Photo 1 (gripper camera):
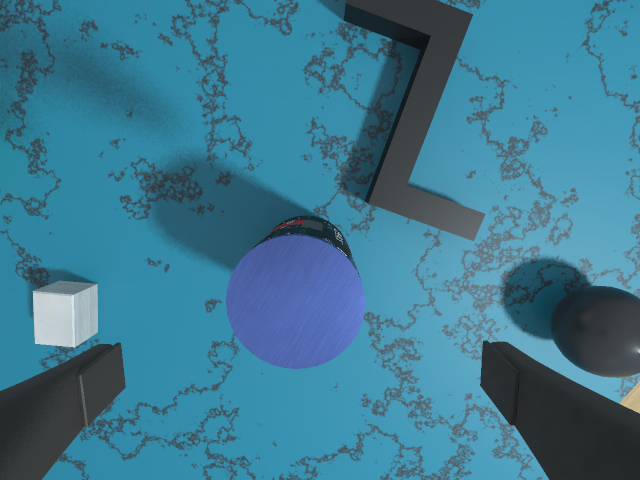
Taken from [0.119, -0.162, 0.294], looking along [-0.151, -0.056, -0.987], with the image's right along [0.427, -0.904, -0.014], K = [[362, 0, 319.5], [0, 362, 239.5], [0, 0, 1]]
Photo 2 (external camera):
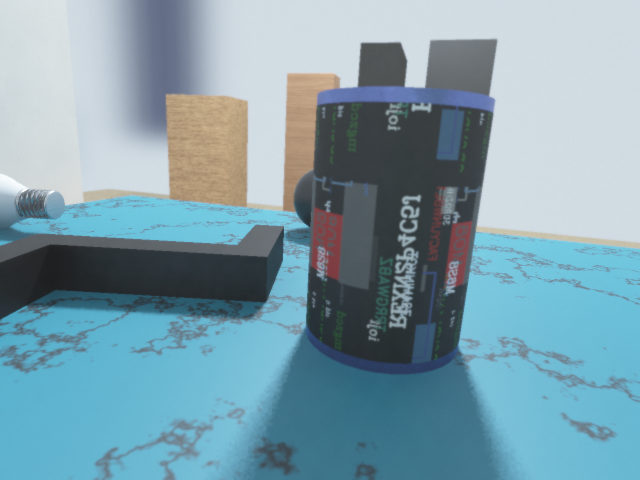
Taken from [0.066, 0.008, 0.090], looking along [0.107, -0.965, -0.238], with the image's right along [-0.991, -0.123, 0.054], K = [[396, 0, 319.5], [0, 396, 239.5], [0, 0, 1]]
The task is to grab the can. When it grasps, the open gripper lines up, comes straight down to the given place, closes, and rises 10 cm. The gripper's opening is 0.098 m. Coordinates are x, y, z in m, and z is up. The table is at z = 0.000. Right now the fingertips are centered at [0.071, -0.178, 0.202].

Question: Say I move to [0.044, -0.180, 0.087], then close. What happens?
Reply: It's held firmly, and lifts cleanly.
